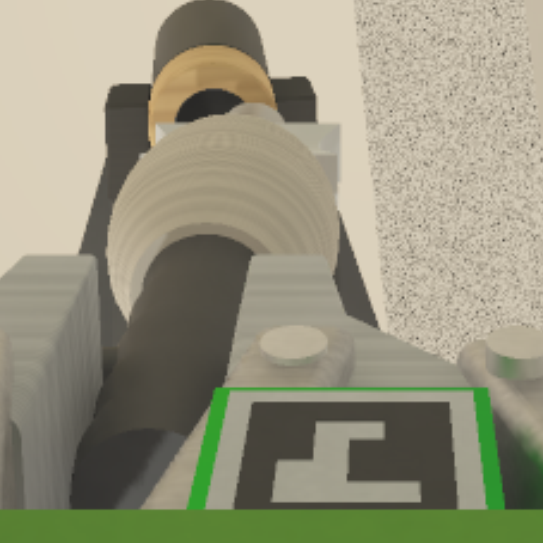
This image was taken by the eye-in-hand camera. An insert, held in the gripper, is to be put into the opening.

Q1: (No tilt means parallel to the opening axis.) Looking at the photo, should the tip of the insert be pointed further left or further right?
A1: It should be pointed further left.

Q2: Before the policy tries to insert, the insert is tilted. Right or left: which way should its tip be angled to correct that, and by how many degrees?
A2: Left, 8 degrees

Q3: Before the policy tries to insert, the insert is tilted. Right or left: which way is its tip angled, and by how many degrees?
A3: Right, 8 degrees

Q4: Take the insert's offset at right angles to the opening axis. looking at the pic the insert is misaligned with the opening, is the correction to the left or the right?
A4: to the left

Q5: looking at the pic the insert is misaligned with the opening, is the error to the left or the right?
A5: to the right

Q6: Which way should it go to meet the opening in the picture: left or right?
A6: Left
